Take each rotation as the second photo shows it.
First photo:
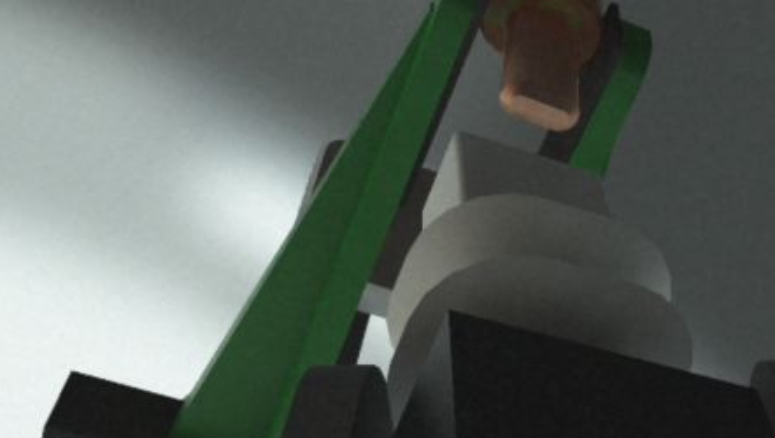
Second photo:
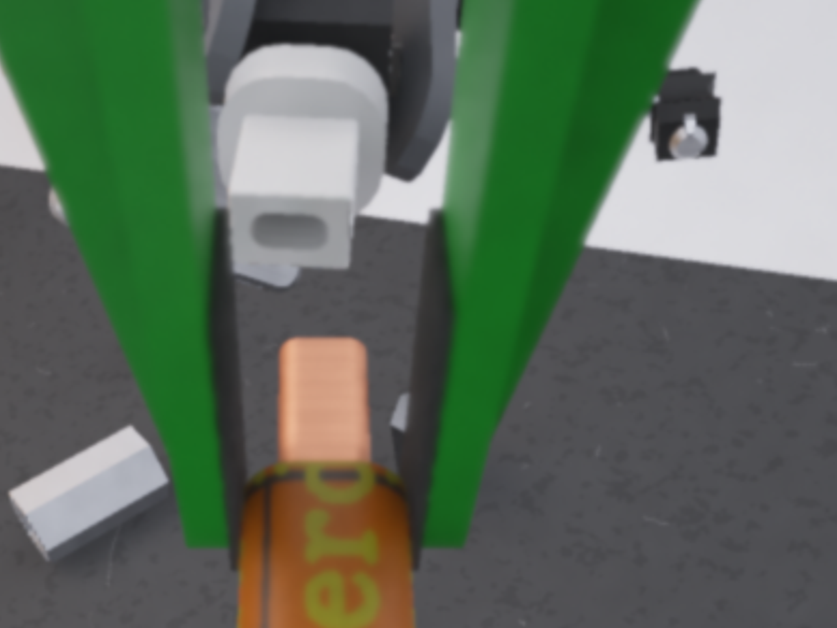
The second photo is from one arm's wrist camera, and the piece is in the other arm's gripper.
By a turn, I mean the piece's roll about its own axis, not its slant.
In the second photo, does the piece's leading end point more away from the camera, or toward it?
Toward

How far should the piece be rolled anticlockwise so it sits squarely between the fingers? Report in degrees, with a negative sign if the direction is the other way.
-24

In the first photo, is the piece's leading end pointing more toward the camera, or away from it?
Away

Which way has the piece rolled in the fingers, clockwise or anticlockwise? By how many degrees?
Anticlockwise, 24 deg
